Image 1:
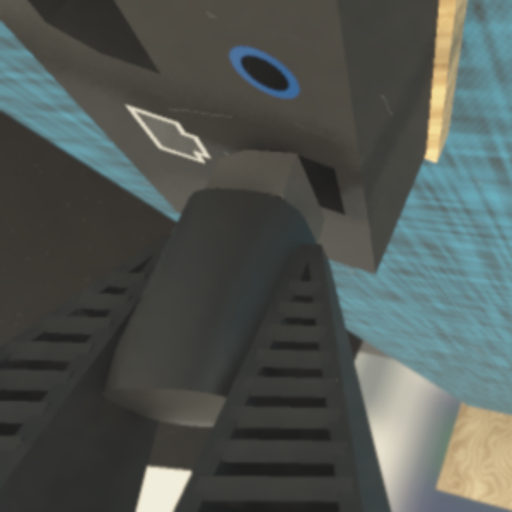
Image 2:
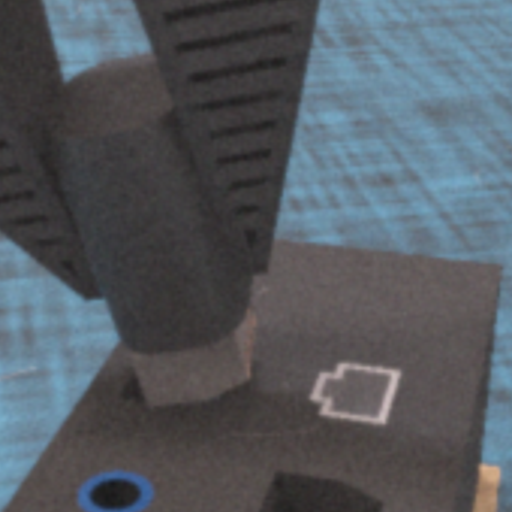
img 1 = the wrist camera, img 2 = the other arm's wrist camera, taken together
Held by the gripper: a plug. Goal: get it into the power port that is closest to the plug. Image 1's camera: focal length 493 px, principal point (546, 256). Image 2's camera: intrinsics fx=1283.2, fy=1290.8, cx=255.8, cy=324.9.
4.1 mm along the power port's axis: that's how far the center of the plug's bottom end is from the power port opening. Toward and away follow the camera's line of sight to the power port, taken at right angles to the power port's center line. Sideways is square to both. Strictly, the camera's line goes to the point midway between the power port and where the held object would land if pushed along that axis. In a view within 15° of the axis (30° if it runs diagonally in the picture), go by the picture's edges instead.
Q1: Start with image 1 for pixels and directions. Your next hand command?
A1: Swing the plug's back end 7° left and 13° away from the camera, pivoting on its leading end. Turn it 9° clockwise, as seen from its back end. Shift the plug 4.3 mm right and 1.1 mm away from the camera. Then slide it straight in.
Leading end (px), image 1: (274, 185)
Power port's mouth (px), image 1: (303, 181)
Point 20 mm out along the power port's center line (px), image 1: (258, 266)
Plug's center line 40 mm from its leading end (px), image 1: (201, 383)
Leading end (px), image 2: (205, 357)
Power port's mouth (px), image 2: (188, 368)
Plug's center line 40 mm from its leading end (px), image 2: (127, 121)
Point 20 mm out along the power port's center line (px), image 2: (184, 250)
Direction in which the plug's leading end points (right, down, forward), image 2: [0.23, 0.78, 0.58]
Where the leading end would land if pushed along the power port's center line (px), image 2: (206, 380)
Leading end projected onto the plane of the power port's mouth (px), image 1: (283, 168)
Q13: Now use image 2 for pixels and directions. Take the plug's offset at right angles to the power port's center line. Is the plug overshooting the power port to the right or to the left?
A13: right
